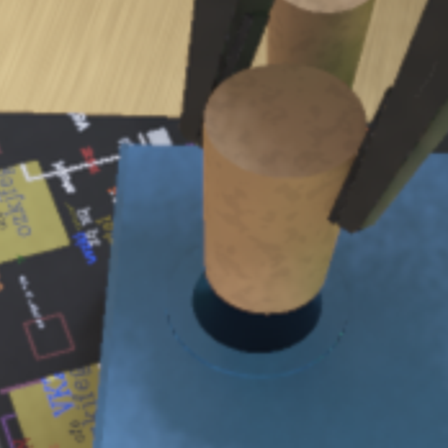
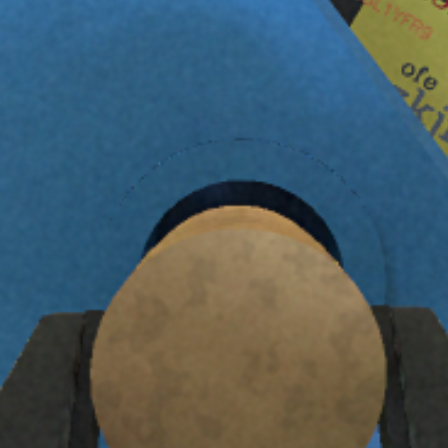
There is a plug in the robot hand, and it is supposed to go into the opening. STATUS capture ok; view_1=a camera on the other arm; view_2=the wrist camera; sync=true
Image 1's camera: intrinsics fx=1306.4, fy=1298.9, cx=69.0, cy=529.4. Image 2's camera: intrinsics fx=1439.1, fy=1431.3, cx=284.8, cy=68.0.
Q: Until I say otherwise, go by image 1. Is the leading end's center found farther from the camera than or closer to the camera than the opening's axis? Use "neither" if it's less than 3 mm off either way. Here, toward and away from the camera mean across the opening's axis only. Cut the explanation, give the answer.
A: neither
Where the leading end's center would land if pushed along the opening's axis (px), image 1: (261, 299)
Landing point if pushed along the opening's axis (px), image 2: (238, 289)
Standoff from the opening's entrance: 11.2 mm
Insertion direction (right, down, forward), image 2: [-0.03, 0.00, 1.00]
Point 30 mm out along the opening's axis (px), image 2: (240, 322)
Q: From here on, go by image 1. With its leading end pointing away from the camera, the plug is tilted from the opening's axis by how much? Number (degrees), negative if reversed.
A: -1
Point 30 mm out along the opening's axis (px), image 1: (269, 204)
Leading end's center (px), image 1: (265, 265)
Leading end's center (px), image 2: (237, 303)
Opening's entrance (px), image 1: (256, 301)
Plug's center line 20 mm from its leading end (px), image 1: (274, 197)
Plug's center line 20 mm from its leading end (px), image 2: (238, 335)
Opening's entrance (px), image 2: (241, 282)
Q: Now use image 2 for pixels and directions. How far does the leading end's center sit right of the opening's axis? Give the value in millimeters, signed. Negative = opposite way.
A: -0.4
